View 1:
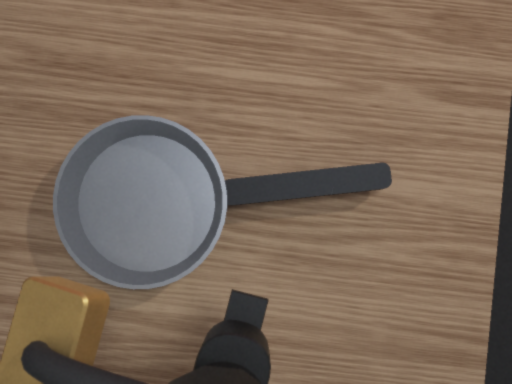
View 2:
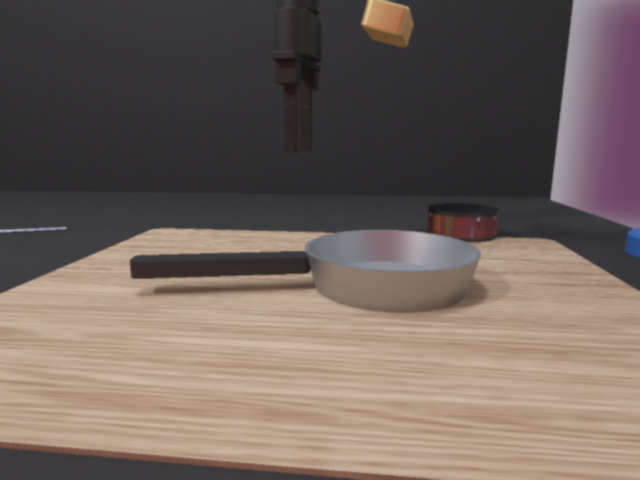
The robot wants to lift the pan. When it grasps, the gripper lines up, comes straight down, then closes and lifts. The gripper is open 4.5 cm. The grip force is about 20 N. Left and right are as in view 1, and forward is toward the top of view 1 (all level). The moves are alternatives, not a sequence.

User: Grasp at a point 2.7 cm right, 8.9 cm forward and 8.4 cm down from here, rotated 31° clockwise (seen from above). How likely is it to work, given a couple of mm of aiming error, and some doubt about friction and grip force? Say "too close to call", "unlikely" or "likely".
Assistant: unlikely

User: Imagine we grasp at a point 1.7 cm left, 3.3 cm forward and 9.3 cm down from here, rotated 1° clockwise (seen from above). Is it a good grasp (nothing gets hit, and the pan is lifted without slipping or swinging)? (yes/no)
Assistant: no

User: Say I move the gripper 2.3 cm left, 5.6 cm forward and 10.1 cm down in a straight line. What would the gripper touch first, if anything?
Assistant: The pan

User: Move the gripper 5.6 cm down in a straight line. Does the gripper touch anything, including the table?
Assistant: No.
